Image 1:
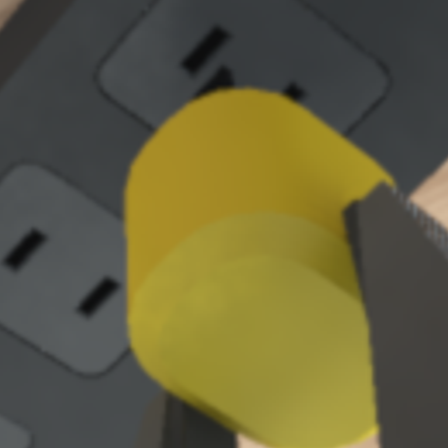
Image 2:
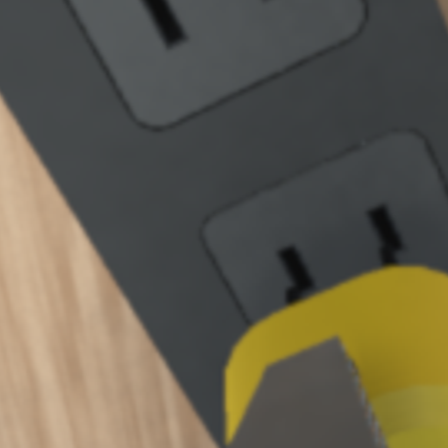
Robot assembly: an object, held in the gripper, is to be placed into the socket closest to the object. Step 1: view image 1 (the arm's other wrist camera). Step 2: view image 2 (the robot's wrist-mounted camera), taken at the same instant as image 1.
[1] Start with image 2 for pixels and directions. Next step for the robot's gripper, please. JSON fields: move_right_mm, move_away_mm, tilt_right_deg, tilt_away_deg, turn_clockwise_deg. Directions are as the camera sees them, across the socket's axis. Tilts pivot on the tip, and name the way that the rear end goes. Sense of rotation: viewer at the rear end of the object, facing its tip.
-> {"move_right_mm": 0.1, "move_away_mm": -0.2, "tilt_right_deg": 0, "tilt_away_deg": 0, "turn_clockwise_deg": 0}
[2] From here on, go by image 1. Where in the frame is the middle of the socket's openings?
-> (243, 80)
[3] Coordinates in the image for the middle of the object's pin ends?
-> (249, 114)
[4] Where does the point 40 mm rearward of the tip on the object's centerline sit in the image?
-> (280, 308)
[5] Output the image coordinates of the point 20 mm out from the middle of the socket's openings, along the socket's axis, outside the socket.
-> (255, 161)
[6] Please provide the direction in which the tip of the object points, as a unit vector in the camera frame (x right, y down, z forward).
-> [0.00, -0.59, 0.81]
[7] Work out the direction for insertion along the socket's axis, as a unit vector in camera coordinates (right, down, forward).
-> [0.00, -0.59, 0.81]
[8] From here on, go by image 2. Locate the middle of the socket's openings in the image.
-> (341, 251)
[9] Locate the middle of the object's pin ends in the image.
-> (346, 285)
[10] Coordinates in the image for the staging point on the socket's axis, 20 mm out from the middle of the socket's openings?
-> (354, 328)
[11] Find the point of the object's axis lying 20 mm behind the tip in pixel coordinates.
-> (360, 368)
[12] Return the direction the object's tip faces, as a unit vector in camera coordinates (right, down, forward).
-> [0.00, -0.59, 0.81]
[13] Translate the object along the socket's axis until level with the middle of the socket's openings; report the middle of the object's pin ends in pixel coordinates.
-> (341, 252)
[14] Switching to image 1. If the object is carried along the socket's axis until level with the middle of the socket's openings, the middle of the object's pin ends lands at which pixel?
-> (244, 80)
